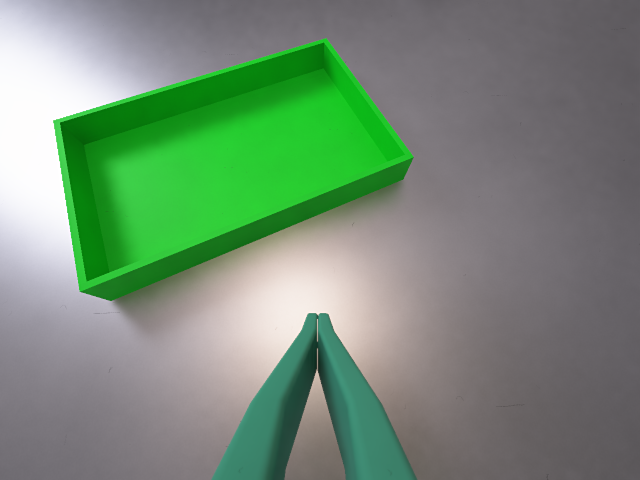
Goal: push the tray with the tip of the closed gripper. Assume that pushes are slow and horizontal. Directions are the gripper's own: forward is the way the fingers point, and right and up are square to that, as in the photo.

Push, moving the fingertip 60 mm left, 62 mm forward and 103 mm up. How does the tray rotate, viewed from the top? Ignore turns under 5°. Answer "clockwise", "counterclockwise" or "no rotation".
no rotation

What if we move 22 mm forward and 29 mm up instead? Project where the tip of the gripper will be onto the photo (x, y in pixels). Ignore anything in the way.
(318, 269)

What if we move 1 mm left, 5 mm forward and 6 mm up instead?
(315, 319)
